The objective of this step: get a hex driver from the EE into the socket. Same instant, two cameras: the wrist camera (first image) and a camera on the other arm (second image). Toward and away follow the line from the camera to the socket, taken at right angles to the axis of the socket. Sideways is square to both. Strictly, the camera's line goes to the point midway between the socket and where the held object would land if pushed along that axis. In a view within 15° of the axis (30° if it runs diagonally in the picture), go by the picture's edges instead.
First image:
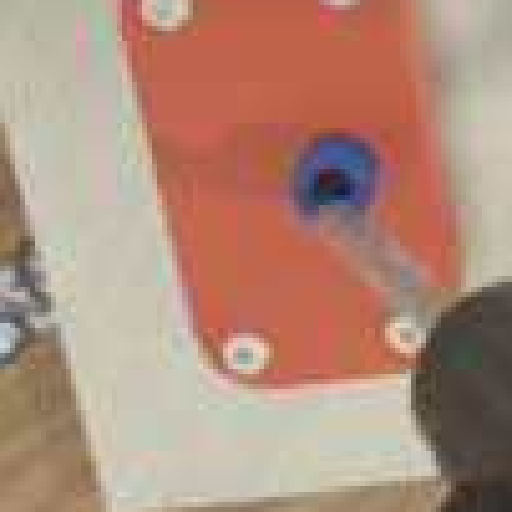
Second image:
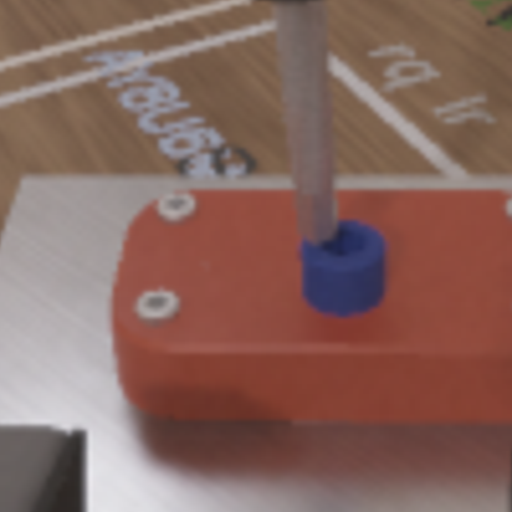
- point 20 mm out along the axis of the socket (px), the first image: (297, 263)
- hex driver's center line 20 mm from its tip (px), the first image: (396, 276)
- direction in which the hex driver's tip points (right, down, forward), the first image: [-0.48, -0.28, 0.83]
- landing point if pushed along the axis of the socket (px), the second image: (318, 242)
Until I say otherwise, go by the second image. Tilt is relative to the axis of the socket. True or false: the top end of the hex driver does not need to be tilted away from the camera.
False
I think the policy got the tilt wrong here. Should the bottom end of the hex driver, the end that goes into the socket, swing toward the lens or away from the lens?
toward
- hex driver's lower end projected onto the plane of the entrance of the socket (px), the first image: (336, 212)
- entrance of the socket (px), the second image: (343, 241)
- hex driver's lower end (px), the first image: (334, 219)
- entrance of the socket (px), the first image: (330, 190)
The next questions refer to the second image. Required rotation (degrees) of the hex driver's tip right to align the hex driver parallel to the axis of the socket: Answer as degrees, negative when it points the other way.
-1
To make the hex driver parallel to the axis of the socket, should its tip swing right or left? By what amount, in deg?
1° left
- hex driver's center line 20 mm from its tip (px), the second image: (309, 118)
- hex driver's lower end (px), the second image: (318, 227)
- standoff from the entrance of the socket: 2 mm
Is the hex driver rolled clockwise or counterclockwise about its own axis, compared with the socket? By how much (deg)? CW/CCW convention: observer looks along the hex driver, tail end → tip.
Can't tell exactly from this view: somewhere between 29° clockwise and 0°. A closer look or another angle would help.
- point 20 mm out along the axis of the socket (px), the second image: (339, 69)
